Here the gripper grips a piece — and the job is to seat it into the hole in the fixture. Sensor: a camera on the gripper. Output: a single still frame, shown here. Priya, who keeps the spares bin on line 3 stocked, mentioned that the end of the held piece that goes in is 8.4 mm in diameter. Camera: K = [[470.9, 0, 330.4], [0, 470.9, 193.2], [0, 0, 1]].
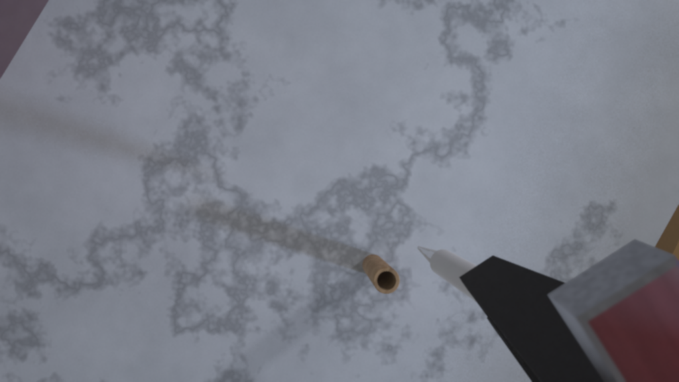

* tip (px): (418, 247)
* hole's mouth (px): (386, 280)
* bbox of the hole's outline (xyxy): [377, 271, 396, 290]
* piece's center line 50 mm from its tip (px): (460, 273)
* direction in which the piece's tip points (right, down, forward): [-0.13, -0.08, 0.99]
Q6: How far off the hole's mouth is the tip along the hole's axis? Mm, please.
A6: Can't tell exactly from nearly end-on: about 0 to 16 mm. A side view would help.
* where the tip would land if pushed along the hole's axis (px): (418, 247)
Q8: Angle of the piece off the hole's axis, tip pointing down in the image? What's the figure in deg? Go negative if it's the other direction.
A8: -6
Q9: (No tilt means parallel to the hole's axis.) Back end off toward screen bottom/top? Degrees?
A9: Toward screen bottom, 6°
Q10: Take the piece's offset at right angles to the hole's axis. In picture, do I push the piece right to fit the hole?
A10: No
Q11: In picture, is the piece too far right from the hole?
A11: Yes
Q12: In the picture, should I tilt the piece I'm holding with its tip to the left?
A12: No
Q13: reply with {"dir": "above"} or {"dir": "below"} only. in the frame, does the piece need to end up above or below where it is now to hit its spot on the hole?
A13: {"dir": "below"}
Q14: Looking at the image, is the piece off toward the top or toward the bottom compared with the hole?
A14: It's off toward the top of the image.
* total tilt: 9 degrees
